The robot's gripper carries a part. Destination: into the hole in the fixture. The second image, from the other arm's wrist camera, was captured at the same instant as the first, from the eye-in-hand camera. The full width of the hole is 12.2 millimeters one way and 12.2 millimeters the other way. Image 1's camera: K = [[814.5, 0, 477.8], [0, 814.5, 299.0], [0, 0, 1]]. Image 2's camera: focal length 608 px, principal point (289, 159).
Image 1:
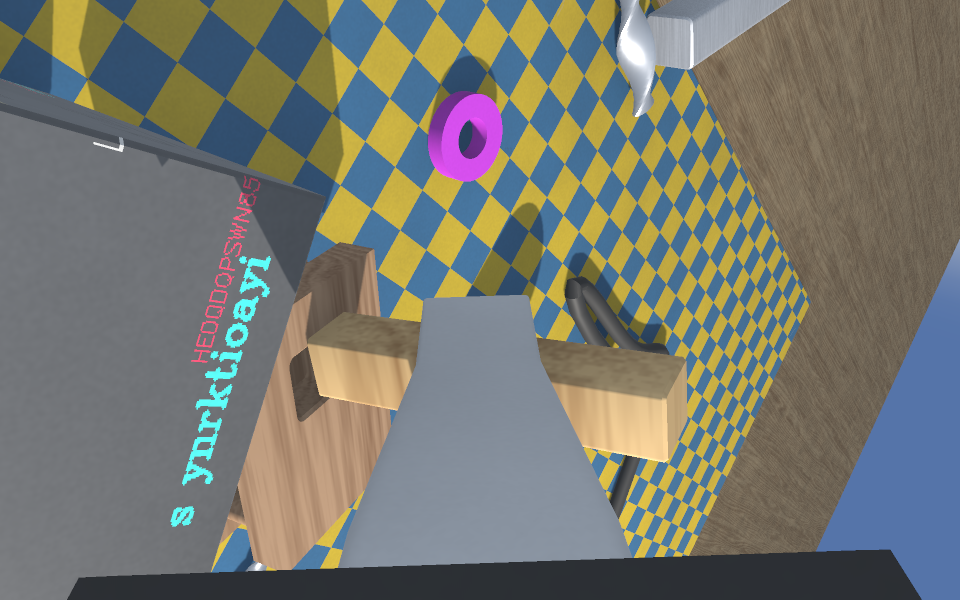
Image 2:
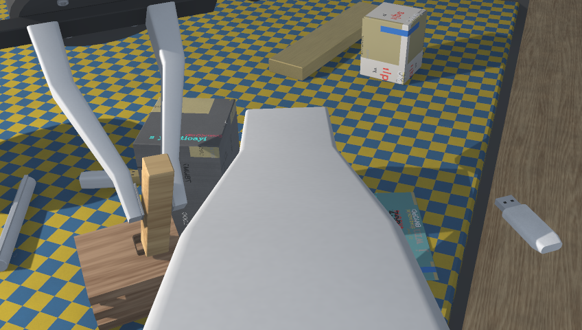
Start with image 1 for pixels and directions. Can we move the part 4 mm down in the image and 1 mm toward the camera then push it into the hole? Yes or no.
No. Tilt the part's rear end 4° down in the image and 4° away from the camera, pivoting on its leading end. Then make that move, and slide it straight in.
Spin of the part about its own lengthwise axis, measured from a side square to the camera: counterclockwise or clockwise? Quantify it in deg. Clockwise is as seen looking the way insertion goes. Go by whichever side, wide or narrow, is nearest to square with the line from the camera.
counterclockwise, 35°
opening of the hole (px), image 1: (317, 374)
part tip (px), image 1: (330, 353)
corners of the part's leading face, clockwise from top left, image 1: (306, 340), (342, 313), (353, 364), (318, 393)
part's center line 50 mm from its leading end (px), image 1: (594, 395)
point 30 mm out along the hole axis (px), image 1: (466, 416)
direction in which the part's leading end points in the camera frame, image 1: [-0.88, -0.10, 0.46]
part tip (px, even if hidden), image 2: (154, 245)
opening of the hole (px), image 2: (147, 242)
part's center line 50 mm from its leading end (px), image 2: (157, 182)
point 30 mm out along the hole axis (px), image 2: (142, 208)
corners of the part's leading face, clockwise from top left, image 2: (141, 239), (162, 235), (167, 251), (147, 256)
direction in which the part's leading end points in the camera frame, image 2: [-0.18, 0.67, 0.72]
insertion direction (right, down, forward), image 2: [-0.09, 0.64, 0.76]
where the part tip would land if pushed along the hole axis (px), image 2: (154, 246)
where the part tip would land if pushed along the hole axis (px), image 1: (327, 352)
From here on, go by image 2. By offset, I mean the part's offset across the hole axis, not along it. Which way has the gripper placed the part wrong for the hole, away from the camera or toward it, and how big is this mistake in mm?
Toward the camera, 3 mm.
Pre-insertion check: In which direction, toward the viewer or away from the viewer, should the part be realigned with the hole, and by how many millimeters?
Away from the viewer, 3 mm
